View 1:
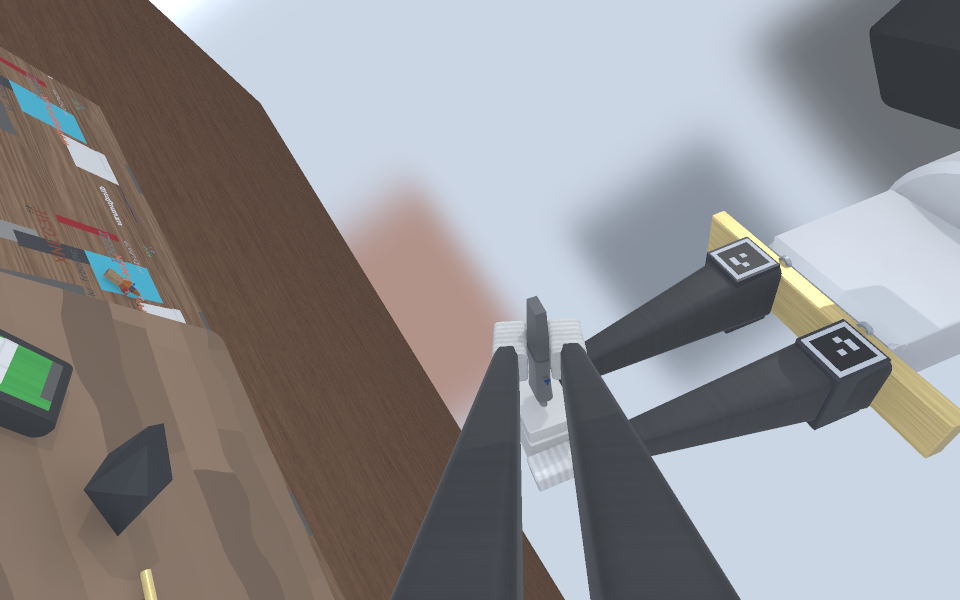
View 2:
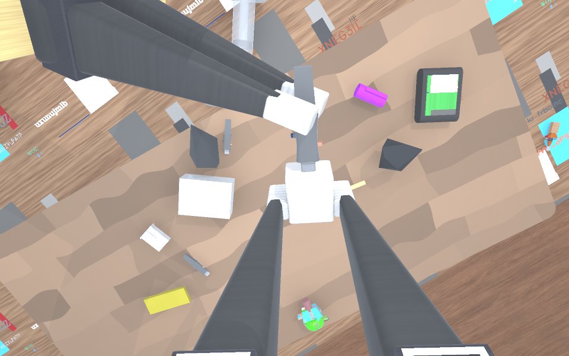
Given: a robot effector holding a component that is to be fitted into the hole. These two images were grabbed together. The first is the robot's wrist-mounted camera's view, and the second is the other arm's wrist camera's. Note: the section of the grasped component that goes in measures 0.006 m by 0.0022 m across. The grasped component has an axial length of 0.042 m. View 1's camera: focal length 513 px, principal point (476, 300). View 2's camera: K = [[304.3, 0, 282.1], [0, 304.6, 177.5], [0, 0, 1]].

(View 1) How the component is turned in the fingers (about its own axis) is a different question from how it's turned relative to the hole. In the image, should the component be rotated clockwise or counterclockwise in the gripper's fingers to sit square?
clockwise
